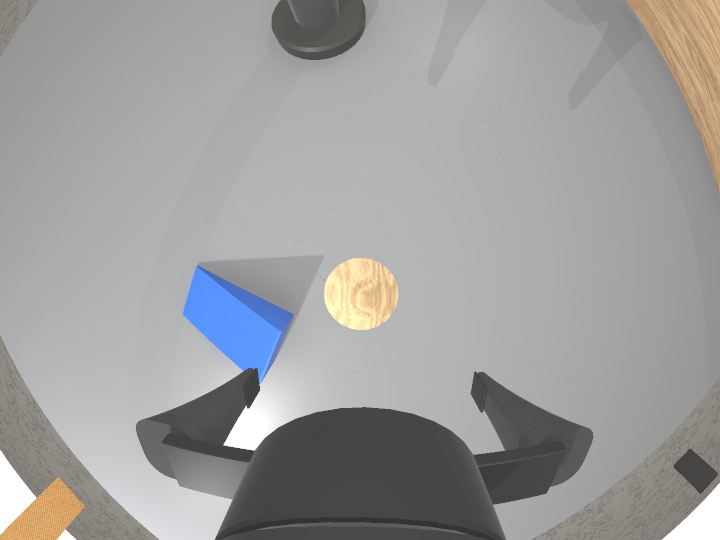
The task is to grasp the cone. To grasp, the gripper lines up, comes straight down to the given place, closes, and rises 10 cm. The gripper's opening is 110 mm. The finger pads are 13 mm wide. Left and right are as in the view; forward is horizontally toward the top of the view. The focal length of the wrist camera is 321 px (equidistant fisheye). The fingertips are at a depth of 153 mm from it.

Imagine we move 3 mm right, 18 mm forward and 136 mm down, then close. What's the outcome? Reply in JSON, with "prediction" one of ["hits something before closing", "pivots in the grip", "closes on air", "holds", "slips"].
{"prediction": "slips"}

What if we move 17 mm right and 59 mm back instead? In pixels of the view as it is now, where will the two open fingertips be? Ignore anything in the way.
(300, 464) and (483, 461)
